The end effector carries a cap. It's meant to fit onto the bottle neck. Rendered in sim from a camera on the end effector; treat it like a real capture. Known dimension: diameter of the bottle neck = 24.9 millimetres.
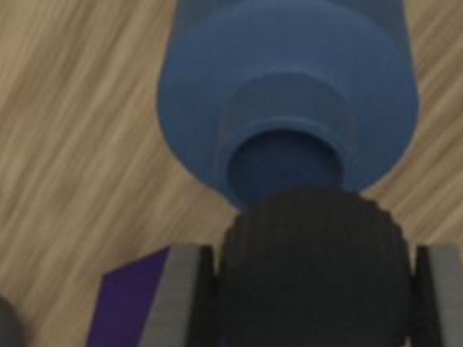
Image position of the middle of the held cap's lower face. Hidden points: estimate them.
(314, 261)
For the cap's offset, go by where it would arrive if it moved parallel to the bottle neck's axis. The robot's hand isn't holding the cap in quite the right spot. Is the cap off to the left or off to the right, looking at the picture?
It's off to the right.
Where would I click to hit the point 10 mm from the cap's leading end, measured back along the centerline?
(314, 304)
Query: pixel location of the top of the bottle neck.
(285, 175)
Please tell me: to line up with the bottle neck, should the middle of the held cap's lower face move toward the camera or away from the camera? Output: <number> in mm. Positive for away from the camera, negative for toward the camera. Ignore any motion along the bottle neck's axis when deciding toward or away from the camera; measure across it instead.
-3
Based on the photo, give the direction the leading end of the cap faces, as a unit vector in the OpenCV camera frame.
[0.00, -0.59, 0.81]
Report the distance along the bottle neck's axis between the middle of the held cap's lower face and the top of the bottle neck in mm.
17 mm
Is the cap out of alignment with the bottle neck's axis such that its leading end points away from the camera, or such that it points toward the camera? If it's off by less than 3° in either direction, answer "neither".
away
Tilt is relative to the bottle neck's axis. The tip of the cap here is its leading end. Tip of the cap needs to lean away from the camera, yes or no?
No
